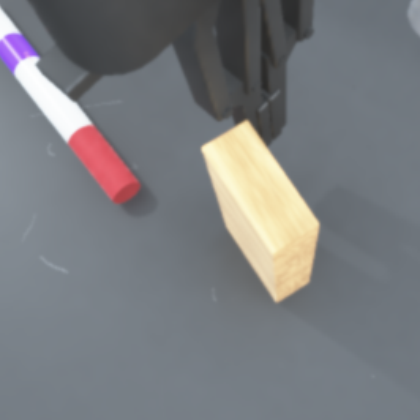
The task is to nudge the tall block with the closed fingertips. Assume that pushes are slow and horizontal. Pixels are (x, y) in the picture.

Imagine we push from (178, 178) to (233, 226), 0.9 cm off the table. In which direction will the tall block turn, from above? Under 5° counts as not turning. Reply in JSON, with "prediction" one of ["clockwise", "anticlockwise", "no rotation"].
{"prediction": "no rotation"}
